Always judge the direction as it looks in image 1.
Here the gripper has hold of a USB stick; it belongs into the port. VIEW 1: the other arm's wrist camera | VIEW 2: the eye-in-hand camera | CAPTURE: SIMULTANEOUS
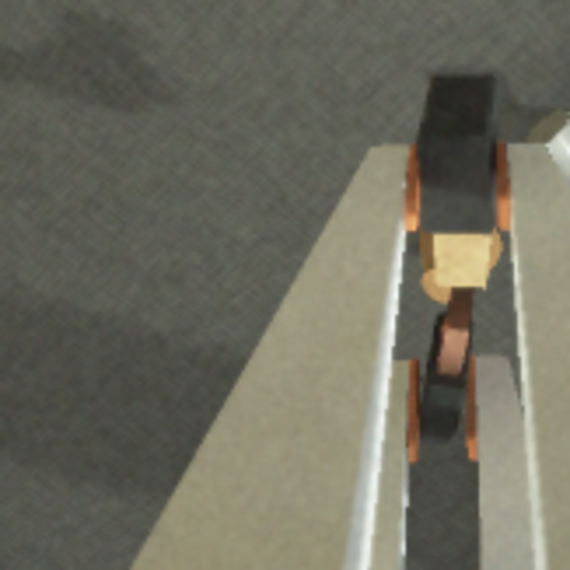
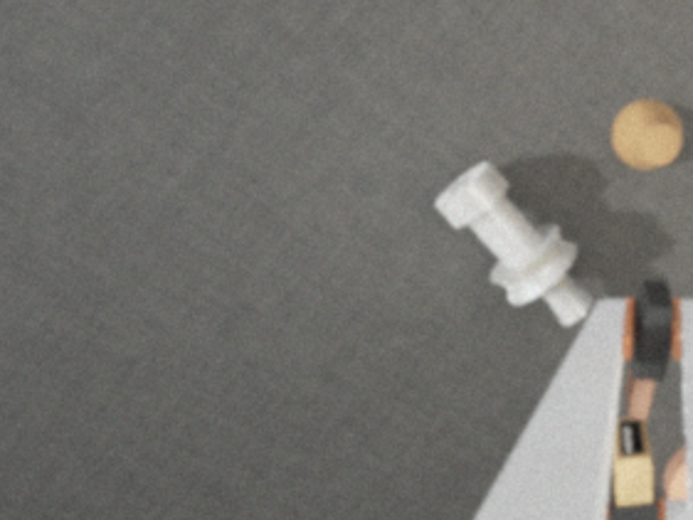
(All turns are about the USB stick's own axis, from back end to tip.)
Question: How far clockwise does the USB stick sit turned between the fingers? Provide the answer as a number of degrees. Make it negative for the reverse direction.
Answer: 7
